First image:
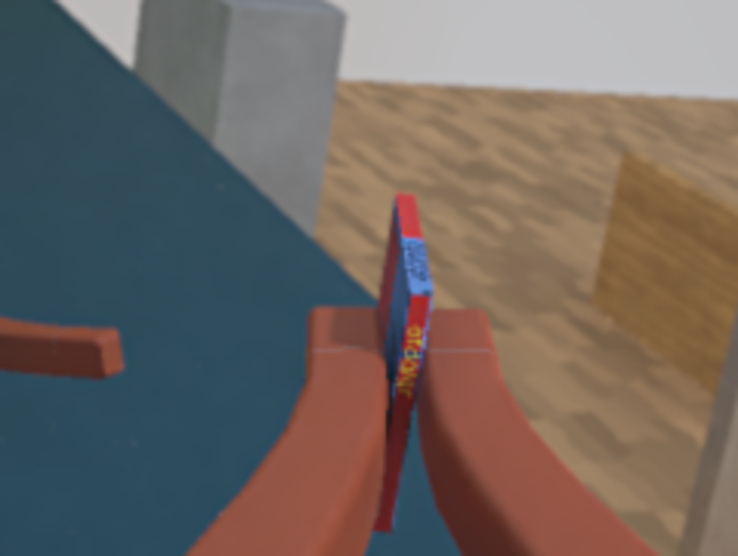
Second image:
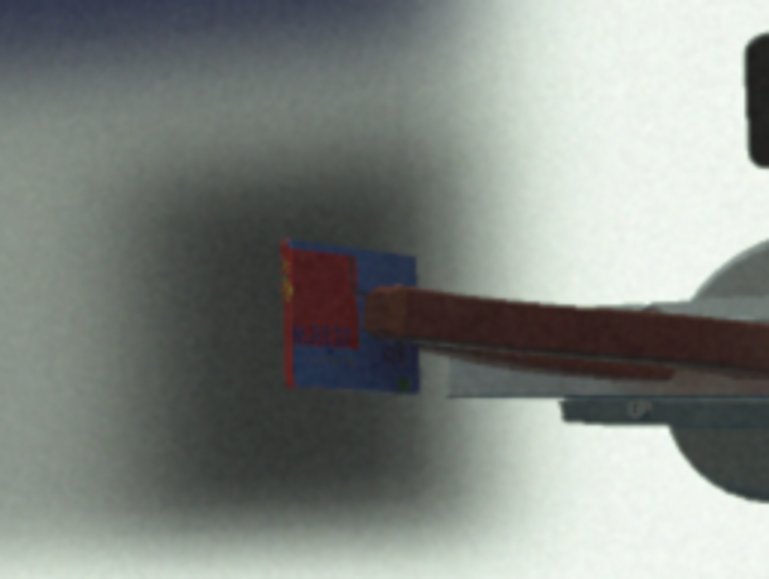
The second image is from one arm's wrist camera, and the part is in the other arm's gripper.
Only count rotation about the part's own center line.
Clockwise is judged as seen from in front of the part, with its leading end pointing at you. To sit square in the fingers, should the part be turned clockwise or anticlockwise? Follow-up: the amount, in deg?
clockwise, 8 degrees
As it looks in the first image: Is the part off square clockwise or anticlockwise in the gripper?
clockwise
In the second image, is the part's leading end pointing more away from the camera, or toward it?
toward
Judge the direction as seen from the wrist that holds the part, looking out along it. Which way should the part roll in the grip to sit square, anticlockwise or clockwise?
anticlockwise
